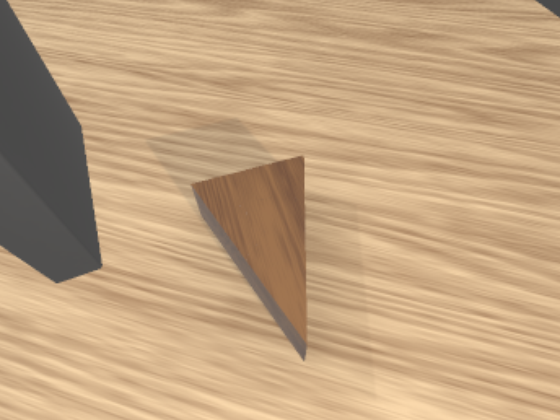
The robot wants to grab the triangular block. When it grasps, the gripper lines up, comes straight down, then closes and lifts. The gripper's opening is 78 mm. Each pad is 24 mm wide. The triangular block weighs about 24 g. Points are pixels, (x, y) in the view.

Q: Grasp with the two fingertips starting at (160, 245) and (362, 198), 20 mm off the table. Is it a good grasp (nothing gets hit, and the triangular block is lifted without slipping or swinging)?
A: Yes
